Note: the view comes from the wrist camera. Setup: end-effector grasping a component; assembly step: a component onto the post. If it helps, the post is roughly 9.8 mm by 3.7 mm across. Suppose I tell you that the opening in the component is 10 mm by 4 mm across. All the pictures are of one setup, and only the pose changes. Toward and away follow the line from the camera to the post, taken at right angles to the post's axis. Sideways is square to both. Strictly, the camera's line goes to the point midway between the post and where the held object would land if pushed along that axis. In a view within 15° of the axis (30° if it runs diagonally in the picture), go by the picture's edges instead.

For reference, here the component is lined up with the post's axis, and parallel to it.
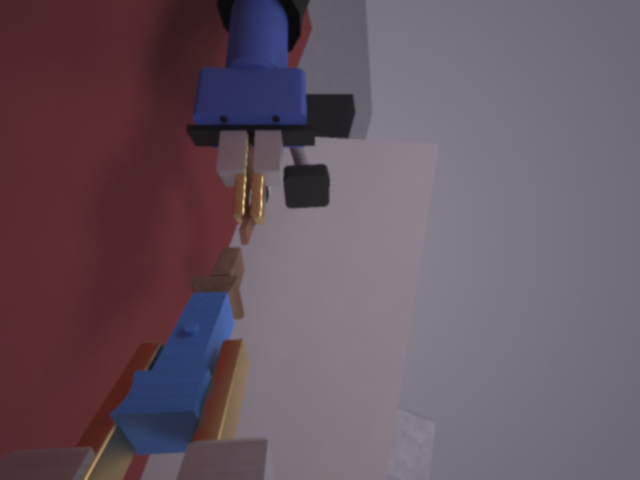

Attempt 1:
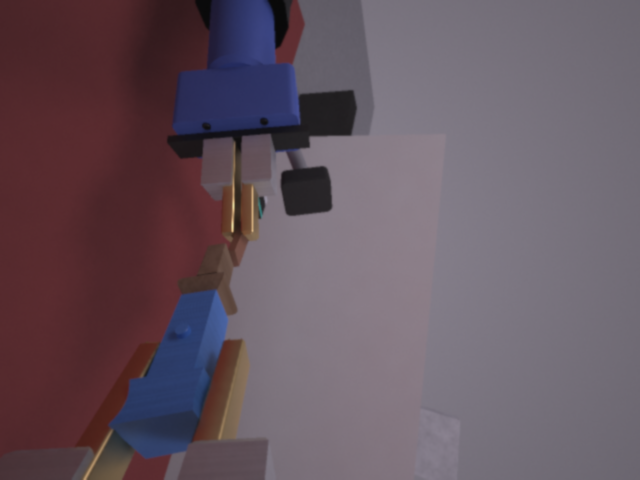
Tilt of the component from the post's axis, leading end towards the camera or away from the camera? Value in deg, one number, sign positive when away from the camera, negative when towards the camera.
0.0
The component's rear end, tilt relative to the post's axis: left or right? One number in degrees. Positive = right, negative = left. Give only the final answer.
5.4
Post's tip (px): [233, 258]
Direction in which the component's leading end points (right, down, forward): [-0.13, -0.53, 0.84]

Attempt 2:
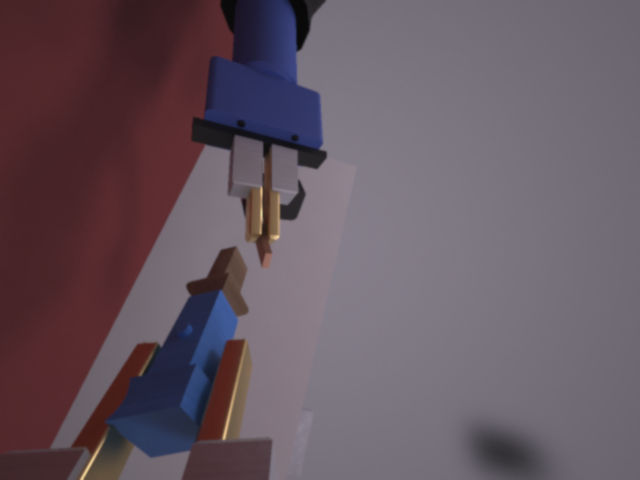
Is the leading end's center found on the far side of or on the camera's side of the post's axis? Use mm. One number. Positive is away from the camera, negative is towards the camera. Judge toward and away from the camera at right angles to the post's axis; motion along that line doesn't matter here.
-8.0
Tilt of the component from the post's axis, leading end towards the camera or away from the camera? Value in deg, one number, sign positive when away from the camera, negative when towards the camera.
4.7
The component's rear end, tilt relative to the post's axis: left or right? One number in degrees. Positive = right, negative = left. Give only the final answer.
-15.8
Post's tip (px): [267, 260]
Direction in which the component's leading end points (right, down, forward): [-0.05, -0.50, 0.87]

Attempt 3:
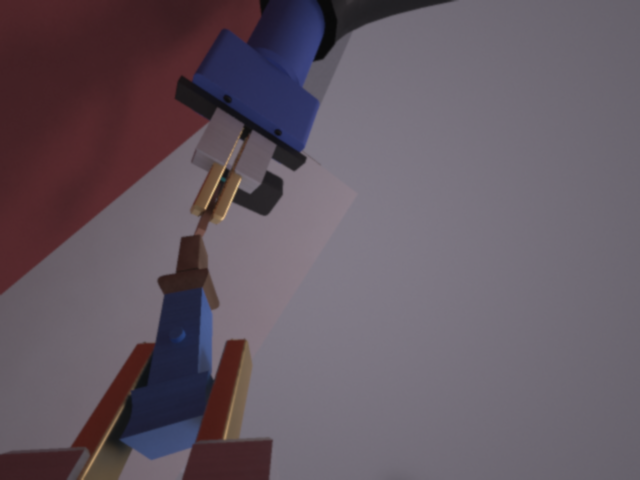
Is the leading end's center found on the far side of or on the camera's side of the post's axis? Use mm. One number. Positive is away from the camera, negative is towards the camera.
-3.5
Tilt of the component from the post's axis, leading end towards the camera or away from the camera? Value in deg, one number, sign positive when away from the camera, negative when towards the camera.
-1.3
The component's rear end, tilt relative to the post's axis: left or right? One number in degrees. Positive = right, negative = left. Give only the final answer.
8.5
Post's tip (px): [198, 236]
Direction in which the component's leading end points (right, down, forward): [-0.28, -0.62, 0.73]

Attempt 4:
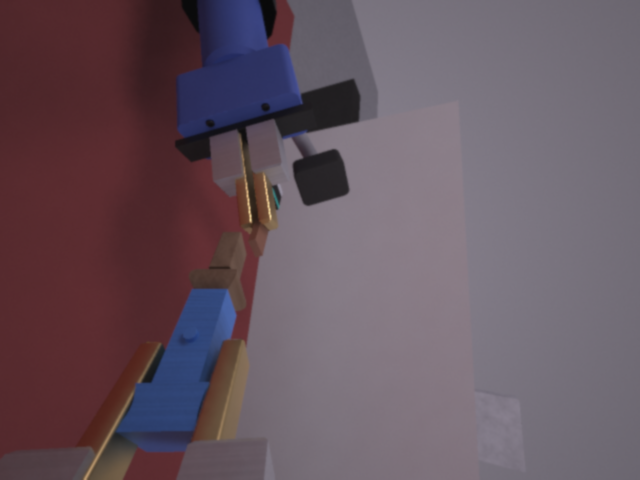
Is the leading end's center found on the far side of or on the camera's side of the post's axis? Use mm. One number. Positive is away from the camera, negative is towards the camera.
0.0
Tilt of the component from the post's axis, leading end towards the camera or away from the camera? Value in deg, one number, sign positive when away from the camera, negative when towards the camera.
-10.7
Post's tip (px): [255, 248]
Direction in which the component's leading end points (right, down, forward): [-0.02, -0.66, 0.76]

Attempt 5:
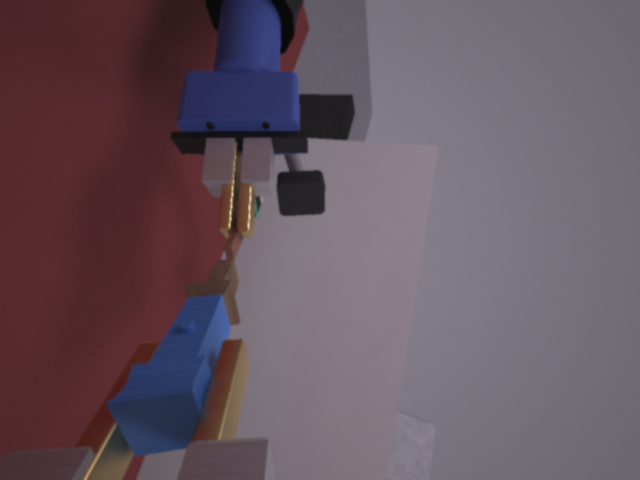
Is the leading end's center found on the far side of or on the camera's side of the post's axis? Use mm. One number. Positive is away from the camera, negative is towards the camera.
3.6
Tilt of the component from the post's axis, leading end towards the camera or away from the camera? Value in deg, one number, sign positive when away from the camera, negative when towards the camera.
8.4
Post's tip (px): [228, 253]
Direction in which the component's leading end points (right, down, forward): [-0.10, -0.38, 0.92]

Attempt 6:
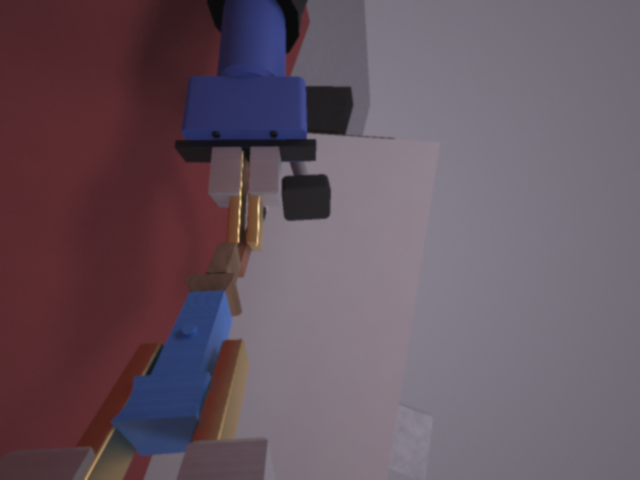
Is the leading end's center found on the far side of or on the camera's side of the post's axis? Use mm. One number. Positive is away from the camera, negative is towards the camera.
-9.1
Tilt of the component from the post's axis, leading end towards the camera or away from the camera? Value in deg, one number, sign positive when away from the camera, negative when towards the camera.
-1.5
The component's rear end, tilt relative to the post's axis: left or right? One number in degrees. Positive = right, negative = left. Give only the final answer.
1.4
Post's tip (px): [238, 270]
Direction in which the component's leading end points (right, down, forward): [-0.07, -0.55, 0.83]

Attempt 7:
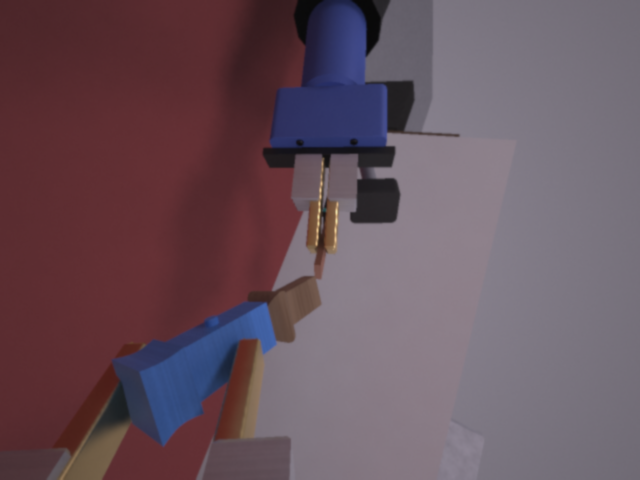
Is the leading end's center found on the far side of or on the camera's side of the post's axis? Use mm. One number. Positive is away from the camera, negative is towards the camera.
-3.6
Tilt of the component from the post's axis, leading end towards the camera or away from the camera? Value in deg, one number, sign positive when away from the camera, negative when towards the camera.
10.7
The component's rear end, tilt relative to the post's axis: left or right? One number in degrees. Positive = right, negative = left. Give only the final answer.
-29.6
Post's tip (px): [317, 272]
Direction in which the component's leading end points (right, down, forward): [0.56, -0.22, 0.80]
